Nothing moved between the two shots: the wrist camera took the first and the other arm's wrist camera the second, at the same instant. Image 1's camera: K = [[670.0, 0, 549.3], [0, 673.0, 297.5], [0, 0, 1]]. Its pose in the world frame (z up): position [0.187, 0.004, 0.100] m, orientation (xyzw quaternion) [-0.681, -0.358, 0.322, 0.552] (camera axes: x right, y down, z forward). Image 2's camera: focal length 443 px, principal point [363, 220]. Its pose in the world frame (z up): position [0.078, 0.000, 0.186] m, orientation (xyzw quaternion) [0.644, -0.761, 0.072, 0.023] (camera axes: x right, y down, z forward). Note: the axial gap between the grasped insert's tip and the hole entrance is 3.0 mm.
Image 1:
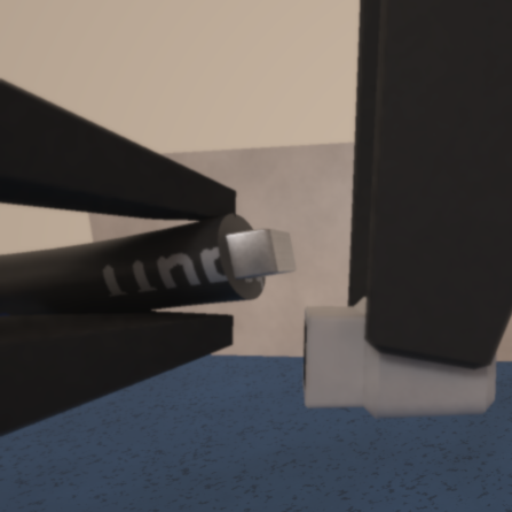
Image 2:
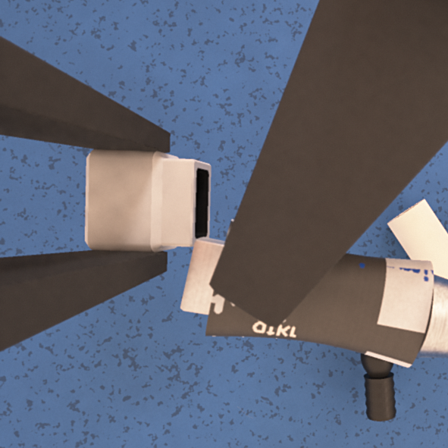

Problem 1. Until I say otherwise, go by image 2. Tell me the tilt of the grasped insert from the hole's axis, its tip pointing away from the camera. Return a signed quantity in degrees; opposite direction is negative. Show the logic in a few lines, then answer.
If it were straight, the grasped insert would be seen about 69° from end-on
It's seen about 82° from end-on
Its back end leans 82 - 69 = 13° away from the camera, so its tip points towards the camera
Answer: -13
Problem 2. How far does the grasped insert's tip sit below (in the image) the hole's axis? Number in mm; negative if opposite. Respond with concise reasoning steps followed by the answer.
Tip at [190, 272], hole at [202, 203]
Gap along the axis ≈ 3.0 mm
Pushed straight in, it lands at [175, 271]
Its miss has a component of 68.7 px down in the image
Scale that way ≈ 4.54 px/mm
Offset = 68.7 / 4.54 = 15.1 mm
Answer: 15.1
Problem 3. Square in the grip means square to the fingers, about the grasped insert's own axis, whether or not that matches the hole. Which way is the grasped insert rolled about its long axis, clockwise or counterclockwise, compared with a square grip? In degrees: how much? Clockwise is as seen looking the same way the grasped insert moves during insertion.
clockwise, 1°
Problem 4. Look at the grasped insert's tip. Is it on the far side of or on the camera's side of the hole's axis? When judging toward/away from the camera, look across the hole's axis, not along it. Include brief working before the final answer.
Image 2: tip at [190, 272], hole at [202, 203]
Image 1: tip at [284, 250], hole at [304, 352]
Let g be the gap along the axis, d the offset away from image 2's camera, and s the offset downward in image 2
s ≈ 15.1 mm
In image 2 it looks -1.9 mm out along the axis: 0.94 g + 0.35 d - 0.03 s = -1.9
In image 1 it looks -15.4 mm across the axis (down is positive): 0.98 d - 0.19 s = -15.4
Solving: g = 3.2 mm, d = -12.8 mm
Answer: camera's side
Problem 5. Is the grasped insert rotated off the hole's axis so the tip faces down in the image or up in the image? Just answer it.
up
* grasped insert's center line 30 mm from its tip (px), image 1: [69, 284]
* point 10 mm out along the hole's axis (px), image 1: [222, 353]
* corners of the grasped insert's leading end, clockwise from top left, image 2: [194, 240], [200, 237], [186, 301], [180, 308]
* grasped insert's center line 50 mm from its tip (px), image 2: [416, 313]
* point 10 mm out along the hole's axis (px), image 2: [244, 205]
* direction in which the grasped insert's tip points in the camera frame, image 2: [-0.96, -0.21, -0.21]
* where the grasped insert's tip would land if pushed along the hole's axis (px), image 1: [305, 251]
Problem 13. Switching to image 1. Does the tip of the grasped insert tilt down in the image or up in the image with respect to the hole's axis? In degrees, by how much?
up, 11°
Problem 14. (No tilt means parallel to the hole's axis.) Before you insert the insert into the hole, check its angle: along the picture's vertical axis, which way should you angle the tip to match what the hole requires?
Down
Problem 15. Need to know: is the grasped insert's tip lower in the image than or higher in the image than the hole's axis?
higher
